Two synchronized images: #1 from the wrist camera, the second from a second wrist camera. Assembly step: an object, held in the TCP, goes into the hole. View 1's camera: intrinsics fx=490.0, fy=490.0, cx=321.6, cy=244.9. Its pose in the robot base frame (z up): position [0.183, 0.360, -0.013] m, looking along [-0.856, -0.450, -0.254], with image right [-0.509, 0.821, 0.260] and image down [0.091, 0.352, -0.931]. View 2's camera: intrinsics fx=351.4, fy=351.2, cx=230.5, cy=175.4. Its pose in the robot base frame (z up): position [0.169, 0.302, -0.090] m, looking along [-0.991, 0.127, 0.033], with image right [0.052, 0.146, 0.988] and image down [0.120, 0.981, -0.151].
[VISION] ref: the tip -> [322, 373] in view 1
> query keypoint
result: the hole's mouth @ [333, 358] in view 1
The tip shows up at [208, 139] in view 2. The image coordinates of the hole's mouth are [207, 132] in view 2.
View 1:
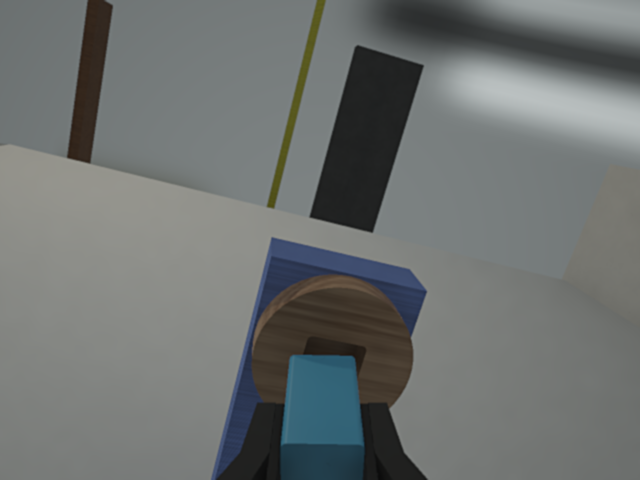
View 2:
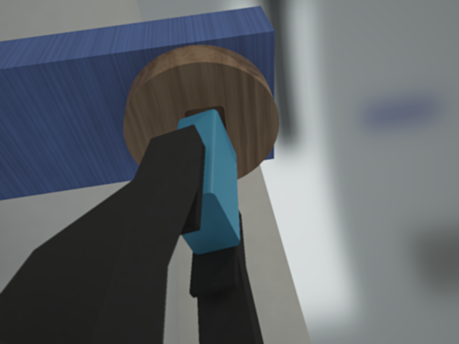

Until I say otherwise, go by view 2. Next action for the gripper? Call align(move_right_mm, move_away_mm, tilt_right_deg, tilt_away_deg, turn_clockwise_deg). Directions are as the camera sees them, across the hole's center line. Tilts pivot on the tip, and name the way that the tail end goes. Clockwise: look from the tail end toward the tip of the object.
align(0.2, 5.0, 6, 4, 14)

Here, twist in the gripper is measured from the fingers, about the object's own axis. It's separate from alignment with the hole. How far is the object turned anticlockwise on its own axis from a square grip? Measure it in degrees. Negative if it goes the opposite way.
-1

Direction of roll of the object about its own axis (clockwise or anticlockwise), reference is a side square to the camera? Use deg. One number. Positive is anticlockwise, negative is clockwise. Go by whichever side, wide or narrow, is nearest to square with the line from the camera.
24
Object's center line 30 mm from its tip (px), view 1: [322, 442]
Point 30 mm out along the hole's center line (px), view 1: [345, 412]
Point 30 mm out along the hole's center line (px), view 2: [215, 191]
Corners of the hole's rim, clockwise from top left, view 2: [183, 110], [223, 105], [229, 151], [193, 156]
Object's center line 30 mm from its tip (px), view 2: [204, 204]
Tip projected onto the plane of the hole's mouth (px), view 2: [205, 121]
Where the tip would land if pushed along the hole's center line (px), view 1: [319, 356]

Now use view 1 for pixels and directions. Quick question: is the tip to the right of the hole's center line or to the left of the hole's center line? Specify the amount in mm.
Left, 4.5 mm

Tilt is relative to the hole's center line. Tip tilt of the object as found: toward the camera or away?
As found, the tip is tilted 4° toward the camera.

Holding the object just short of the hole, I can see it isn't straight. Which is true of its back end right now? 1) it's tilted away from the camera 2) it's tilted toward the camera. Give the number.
1
